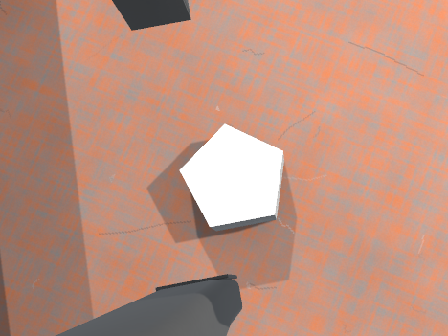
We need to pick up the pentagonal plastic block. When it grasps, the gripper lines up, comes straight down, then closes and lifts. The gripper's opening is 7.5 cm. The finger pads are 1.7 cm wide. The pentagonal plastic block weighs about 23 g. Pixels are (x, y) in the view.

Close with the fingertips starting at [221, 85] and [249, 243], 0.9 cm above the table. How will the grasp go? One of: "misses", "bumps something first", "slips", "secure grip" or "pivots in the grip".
secure grip
